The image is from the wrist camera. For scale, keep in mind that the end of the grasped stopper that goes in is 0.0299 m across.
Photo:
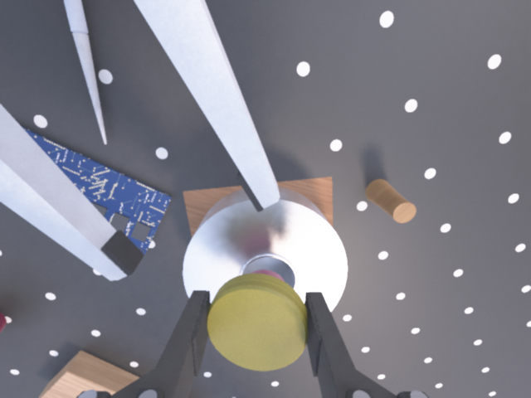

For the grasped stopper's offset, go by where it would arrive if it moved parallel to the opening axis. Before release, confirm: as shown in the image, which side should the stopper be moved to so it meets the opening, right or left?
Right

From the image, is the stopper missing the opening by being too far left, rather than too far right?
Yes

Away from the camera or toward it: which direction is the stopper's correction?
Away from the camera.

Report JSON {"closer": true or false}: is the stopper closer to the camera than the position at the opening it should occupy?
{"closer": true}

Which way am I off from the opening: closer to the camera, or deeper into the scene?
Closer to the camera.

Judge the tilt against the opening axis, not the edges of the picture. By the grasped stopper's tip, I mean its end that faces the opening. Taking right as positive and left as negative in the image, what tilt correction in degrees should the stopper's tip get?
-9.7°

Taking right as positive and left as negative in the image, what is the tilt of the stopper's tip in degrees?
9.7°
